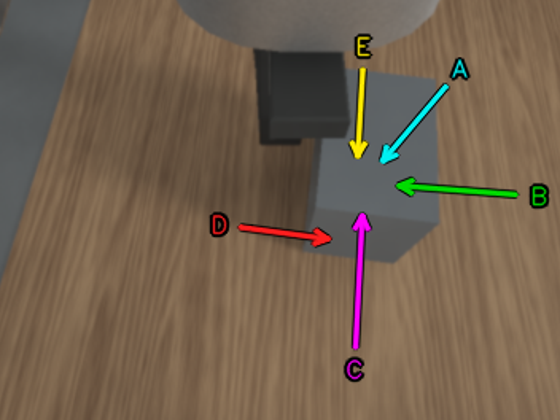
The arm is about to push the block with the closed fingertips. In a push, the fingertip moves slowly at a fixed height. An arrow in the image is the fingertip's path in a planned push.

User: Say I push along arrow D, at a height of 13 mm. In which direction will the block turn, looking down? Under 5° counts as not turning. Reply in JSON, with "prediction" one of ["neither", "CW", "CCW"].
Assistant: {"prediction": "CCW"}
